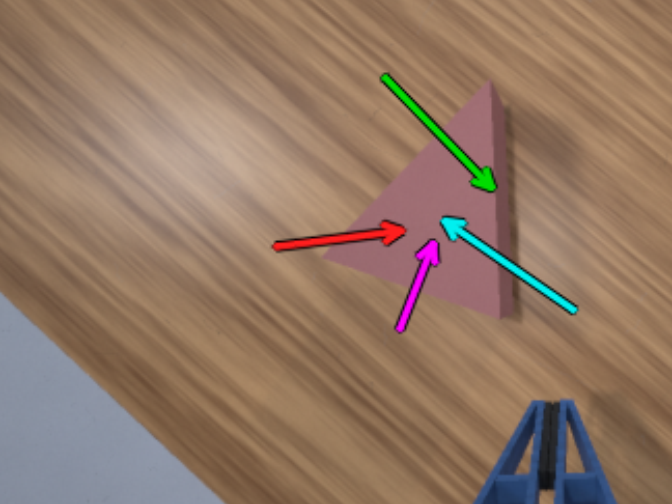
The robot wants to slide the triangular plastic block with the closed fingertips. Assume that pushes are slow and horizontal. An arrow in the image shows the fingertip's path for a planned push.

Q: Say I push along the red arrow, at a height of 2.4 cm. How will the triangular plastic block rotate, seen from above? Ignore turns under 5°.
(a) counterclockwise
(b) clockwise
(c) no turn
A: a
